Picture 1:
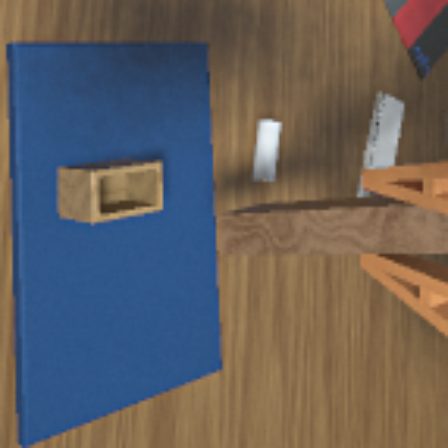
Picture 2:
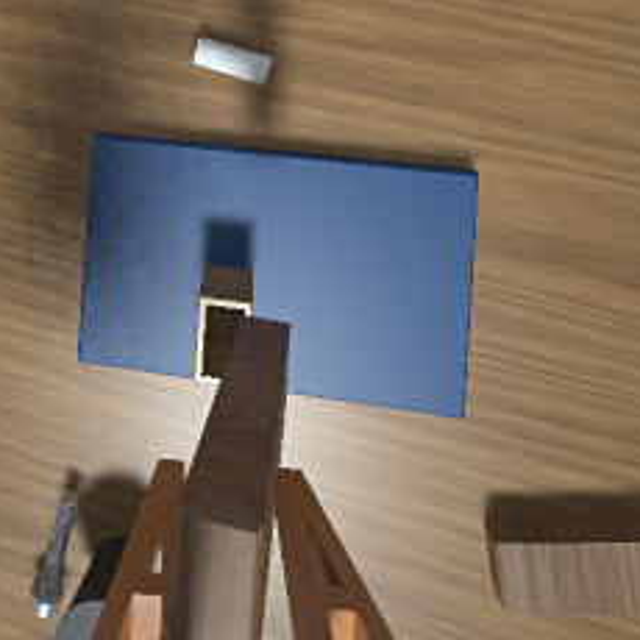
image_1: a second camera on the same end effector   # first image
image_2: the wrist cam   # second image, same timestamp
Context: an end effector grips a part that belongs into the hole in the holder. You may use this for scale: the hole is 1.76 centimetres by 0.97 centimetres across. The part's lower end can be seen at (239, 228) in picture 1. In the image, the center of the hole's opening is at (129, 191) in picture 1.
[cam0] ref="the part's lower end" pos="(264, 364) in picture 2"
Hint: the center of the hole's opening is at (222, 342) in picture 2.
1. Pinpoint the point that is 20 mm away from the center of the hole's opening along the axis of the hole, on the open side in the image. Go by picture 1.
(173, 197)
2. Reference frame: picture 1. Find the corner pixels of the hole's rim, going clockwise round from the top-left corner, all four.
(98, 177), (157, 168), (158, 204), (99, 215)
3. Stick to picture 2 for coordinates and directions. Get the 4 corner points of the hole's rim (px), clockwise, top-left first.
(205, 304), (245, 309), (240, 382), (200, 376)
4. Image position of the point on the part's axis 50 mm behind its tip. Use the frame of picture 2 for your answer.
(232, 517)
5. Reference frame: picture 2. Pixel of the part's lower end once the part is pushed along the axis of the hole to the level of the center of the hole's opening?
(262, 295)
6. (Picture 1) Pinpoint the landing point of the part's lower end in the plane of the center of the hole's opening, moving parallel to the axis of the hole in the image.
(171, 217)
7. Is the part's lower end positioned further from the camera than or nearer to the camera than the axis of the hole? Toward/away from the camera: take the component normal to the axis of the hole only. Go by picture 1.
Further
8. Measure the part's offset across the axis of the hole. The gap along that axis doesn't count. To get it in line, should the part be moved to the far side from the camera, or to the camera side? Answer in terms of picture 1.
To the camera side, 14.6 mm.
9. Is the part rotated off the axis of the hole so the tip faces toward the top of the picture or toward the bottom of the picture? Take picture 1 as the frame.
Down
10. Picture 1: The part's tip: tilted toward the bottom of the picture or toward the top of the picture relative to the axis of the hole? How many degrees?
Down, 8°
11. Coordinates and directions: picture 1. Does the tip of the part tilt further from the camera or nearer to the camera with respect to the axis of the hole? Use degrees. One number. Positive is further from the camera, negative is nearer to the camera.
-7
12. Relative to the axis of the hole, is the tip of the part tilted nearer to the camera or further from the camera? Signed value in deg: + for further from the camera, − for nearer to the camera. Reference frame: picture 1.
-7
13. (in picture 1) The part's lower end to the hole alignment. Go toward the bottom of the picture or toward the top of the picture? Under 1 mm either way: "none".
Up
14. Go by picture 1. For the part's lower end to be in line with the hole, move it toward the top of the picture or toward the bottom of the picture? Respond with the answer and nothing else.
Up
